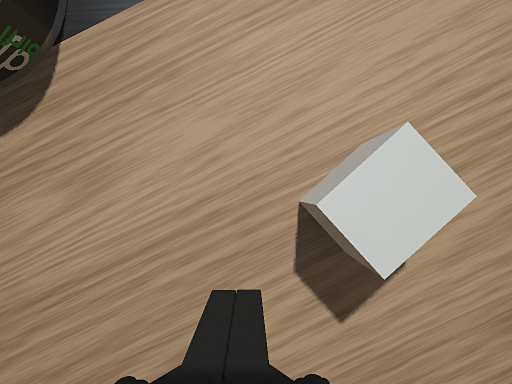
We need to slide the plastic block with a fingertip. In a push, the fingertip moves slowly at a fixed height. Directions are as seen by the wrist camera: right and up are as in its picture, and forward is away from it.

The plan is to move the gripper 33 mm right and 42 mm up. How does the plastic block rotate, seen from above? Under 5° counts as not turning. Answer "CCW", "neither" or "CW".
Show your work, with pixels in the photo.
The push goes from (236, 310) to (327, 195).
In the photo, it goes mostly up.
The center of mass is at (370, 199). Projected to the push's height, it's at (366, 198).
The push's line passes left of the center of mass.
Pushing up, left of the center of mass, turns it clockwise.
Answer: CW
